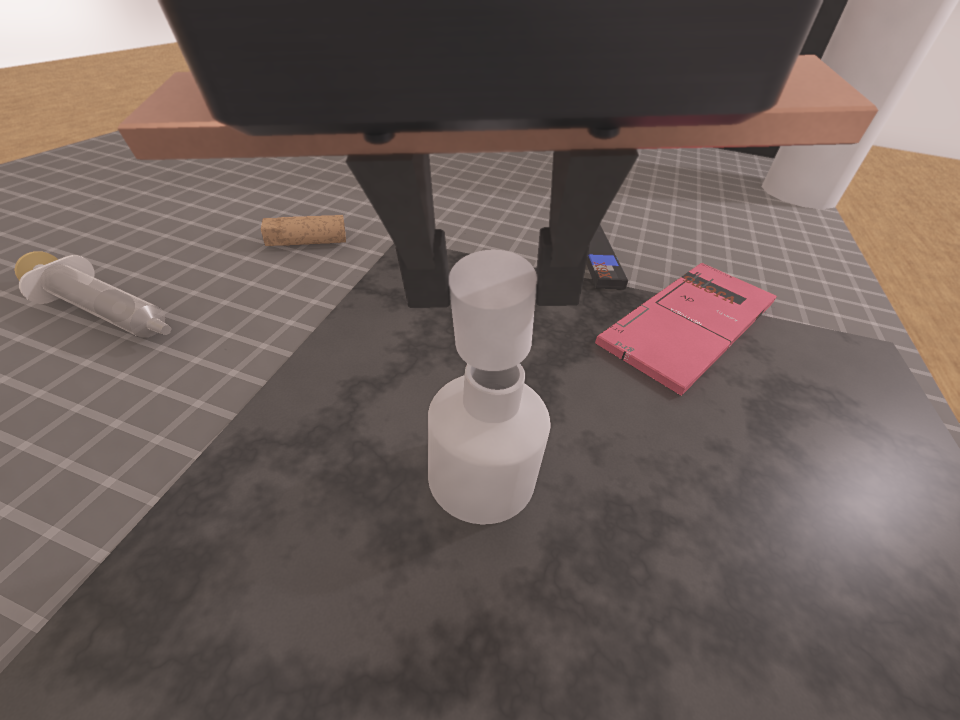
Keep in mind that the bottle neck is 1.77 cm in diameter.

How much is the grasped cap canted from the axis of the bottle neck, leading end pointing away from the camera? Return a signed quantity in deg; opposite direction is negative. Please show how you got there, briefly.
If it were straight, the grasped cap would be seen about 50° from end-on
It's seen about 41° from end-on
Its upper end leans 50 - 41 = 9° closer to the camera, so its leading end points farther from the camera
=> 9

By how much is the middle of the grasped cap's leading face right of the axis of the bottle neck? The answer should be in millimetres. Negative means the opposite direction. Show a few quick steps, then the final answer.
Leading end at (493, 341), bottle neck at (495, 371)
Gap along the axis ≈ 10.3 mm
Pushed straight on, it lands at (490, 368)
Its miss has a component of 5.4 px left
Scale that way ≈ 3.41 px/mm
Offset = 5.4 / 3.41 = 1.6 mm
=> -1.6

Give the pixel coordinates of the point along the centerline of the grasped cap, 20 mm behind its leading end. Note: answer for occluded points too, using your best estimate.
(492, 288)

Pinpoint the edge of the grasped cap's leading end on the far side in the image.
(496, 314)

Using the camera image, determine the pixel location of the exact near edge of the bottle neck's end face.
(492, 393)

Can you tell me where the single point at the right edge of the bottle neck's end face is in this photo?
(525, 375)

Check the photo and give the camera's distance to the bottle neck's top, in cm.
13.6 cm

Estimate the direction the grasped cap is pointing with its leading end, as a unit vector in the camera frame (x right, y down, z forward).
[0.03, 0.63, 0.77]
